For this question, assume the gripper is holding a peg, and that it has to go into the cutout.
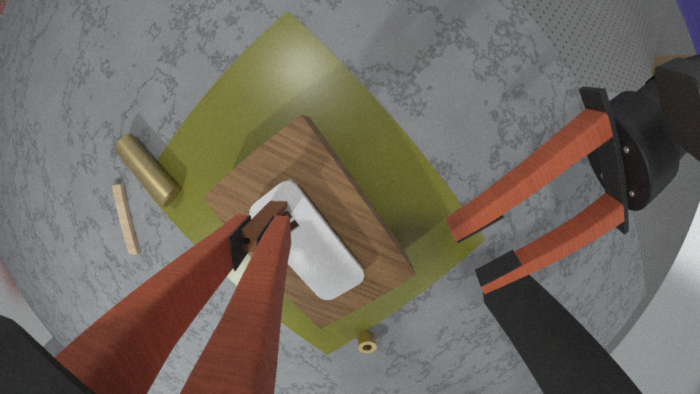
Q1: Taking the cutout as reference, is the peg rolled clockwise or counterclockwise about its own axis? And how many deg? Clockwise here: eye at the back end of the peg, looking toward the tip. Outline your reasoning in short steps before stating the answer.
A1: Across its tip, its midline runs from (270, 209) to (287, 209)
Matched to the cutout, that would run from (272, 214) to (285, 204)
So it's rolled about 36° clockwise
So: Clockwise, 36°
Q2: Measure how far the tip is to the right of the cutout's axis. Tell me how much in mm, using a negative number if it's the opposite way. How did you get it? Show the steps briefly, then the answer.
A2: Tip at (279, 209), cutout at (286, 223)
Gap along the axis ≈ 0.3 mm
Pushed straight in, it lands at (279, 209)
Its miss has a component of 6.0 px left
Scale that way ≈ 1.33 px/mm
Offset = 6.0 / 1.33 = 4.5 mm
So: -4.5
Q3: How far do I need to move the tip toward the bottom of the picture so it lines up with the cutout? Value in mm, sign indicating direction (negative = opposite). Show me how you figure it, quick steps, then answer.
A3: Tip at (279, 209), cutout at (286, 223)
Gap along the axis ≈ 0.3 mm
Pushed straight in, it lands at (279, 209)
Its miss has a component of 14.4 px toward the top of the picture
Scale that way ≈ 1.3 px/mm
Offset = 14.4 / 1.3 = 11.1 mm
So: +11.1
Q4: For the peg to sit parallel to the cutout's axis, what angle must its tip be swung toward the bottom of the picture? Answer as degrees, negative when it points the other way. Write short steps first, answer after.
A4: Tip at (279, 209)
50 mm back along its center line: (257, 236)
If it were straight, that would be at (258, 237)
The difference has a component of 1.2 px toward the top of the picture
At about 1.69 px/mm, that's 1.2 / 1.69 = 0.7 mm
Its back end leans asin(0.7 / 50) = 1° that way, so its tip points toward the bottom of the picture
So: -1
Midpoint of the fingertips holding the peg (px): (262, 230)
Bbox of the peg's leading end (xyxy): [270, 200, 288, 218]
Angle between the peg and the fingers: 1°
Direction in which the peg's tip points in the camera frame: [-0.02, -0.25, 0.97]
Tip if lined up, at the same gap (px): (286, 223)
